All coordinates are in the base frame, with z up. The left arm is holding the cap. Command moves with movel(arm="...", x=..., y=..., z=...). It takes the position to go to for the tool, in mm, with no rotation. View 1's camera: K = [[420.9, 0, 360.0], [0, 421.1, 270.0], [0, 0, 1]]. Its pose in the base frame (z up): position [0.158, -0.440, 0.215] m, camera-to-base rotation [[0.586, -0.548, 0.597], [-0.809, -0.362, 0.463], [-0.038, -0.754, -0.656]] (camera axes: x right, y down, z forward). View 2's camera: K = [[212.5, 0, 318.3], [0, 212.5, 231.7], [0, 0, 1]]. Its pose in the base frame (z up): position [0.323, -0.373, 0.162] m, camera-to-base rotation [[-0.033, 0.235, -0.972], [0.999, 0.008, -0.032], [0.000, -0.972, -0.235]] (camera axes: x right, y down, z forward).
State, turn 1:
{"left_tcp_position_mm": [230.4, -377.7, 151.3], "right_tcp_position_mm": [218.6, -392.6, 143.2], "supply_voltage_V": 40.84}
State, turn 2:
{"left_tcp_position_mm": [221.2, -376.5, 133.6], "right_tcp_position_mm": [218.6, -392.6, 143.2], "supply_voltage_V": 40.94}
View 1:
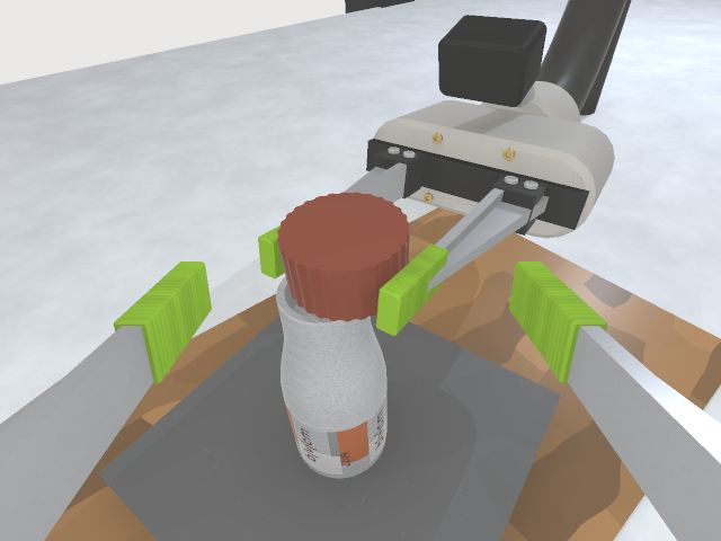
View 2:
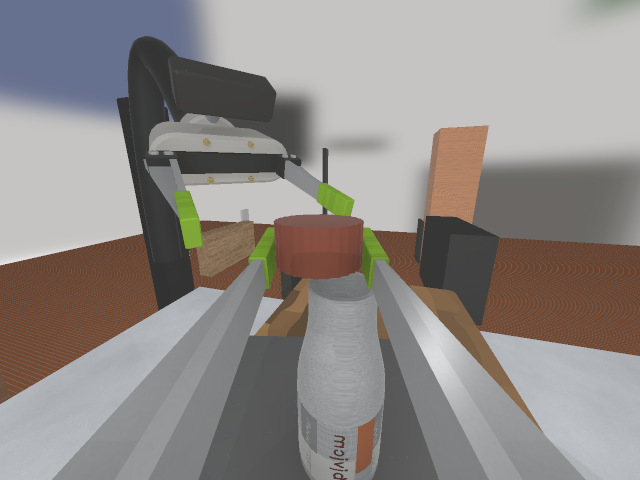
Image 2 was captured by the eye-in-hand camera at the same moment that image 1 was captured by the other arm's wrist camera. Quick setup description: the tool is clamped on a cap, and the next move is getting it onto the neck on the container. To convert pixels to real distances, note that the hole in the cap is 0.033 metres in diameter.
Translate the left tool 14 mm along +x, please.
movel(arm="left", x=235.2, y=-376.5, z=133.6)
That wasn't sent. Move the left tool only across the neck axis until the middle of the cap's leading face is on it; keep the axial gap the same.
movel(arm="left", x=220.2, y=-365.4, z=133.6)
